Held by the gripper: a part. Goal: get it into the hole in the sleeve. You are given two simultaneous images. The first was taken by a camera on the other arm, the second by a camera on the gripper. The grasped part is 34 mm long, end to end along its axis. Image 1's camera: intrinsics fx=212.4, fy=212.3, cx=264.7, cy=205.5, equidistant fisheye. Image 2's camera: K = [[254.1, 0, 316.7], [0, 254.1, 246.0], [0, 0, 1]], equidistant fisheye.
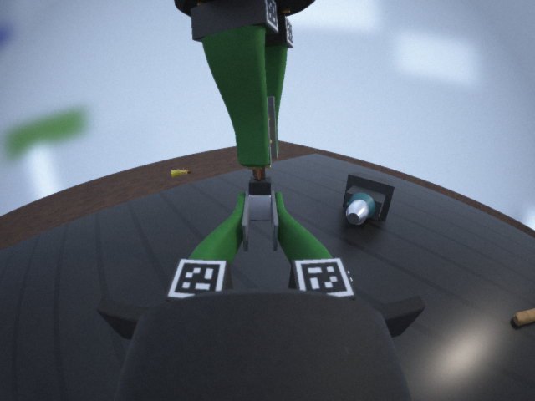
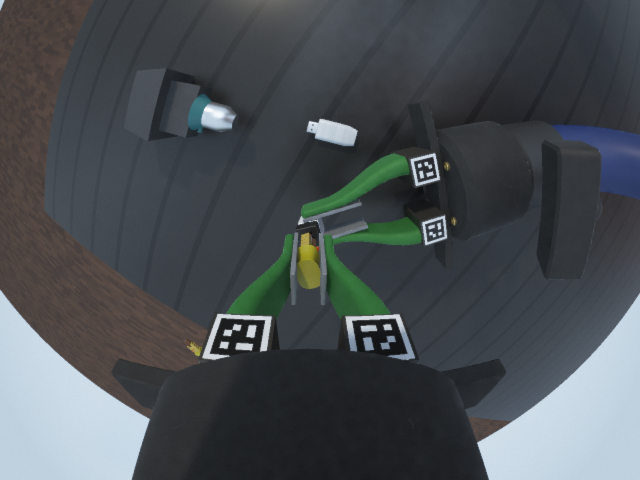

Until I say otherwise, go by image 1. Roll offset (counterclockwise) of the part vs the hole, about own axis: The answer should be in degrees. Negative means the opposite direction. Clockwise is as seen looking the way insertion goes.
2

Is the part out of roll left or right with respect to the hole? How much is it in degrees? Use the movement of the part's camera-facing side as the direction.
Right, 2°

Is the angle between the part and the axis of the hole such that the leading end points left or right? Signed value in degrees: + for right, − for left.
5

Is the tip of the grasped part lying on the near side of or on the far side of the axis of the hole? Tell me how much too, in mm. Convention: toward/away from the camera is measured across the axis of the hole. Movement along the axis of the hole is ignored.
Near side, 0.1 mm

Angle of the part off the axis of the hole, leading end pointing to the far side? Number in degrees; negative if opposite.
6

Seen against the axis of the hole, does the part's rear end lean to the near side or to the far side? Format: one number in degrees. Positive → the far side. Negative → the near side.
-6
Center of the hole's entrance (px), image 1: (260, 179)
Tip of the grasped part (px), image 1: (260, 178)
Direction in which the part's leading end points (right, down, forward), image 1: [0.07, 0.87, 0.50]
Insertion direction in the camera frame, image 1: [-0.01, 0.91, 0.41]
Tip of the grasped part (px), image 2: (308, 238)
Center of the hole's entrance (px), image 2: (308, 237)
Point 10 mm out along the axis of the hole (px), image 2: (306, 246)
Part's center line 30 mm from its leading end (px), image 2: (308, 269)
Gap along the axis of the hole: 0.5 mm
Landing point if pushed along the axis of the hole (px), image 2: (308, 237)
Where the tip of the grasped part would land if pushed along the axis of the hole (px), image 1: (260, 179)
